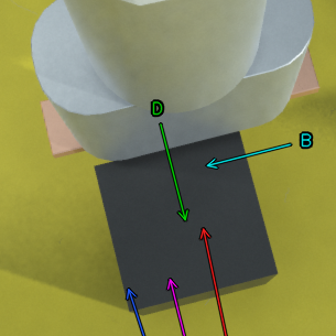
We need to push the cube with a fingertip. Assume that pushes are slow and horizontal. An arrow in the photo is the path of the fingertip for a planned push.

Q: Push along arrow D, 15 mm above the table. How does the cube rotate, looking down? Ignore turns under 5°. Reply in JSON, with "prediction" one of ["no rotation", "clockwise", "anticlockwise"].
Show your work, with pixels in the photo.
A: The push goes from (160, 123) to (185, 219).
In the photo, it goes mostly down.
The center of mass is at (187, 230). Projected to the push's height, it's at (188, 234).
The push's line passes through the center of mass.
Pushing down, through the center of mass, slides it with almost no turn.
Answer: {"prediction": "no rotation"}
